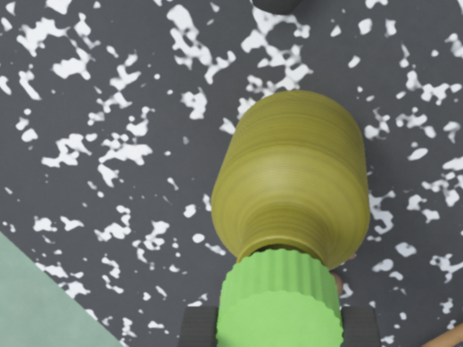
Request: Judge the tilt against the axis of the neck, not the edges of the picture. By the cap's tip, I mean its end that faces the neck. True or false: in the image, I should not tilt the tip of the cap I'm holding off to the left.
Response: True

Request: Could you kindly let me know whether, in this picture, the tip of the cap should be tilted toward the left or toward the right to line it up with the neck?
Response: The tip should be tilted toward the right.

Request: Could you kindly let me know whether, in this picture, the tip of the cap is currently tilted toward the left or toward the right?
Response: The tip is tilted toward the left.

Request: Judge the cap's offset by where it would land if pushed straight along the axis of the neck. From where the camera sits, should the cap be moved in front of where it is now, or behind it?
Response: in front

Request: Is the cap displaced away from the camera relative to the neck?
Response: Yes

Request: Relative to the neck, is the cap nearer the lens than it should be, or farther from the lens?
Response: Farther
